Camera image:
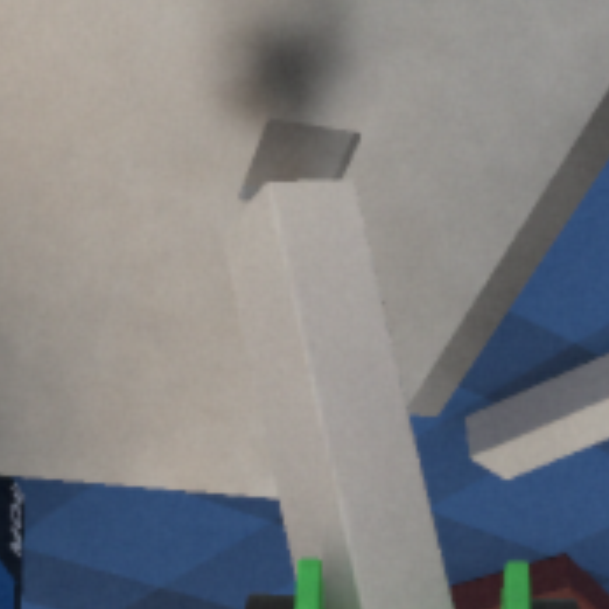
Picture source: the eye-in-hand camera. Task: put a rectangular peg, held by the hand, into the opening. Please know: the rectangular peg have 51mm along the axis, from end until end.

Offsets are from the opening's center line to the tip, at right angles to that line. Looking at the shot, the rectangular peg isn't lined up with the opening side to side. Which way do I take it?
Right
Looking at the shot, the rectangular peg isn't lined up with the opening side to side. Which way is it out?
Left
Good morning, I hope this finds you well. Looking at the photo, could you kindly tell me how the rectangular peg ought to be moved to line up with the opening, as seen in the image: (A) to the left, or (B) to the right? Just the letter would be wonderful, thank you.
B
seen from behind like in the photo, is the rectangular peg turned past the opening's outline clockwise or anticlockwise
clockwise
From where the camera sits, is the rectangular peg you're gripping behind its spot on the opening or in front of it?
In front
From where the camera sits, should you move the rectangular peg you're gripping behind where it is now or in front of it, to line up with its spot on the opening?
Behind
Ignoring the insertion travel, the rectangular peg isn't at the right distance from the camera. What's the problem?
It's too close to the camera.
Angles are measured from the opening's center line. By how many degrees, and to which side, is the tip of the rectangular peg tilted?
8.9° to the left
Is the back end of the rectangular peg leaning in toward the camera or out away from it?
away
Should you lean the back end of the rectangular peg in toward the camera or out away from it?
toward
